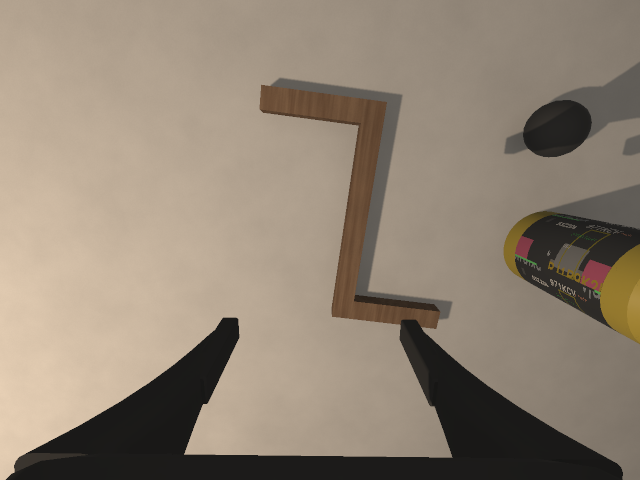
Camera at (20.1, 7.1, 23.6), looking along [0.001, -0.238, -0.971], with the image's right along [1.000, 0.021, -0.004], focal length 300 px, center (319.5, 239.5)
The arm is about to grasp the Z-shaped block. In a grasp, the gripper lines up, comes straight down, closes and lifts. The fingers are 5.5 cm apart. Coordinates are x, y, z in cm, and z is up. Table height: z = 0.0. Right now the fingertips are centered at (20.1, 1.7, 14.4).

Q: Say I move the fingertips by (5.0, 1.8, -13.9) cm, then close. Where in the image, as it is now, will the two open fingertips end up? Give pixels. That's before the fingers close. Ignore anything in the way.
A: (349, 215) and (420, 216)

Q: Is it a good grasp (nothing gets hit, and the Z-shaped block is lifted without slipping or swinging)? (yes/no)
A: no

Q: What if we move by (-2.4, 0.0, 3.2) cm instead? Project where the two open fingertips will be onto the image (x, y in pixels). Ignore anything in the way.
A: (100, 396) and (331, 399)

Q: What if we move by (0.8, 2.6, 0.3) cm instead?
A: (260, 256) and (436, 258)
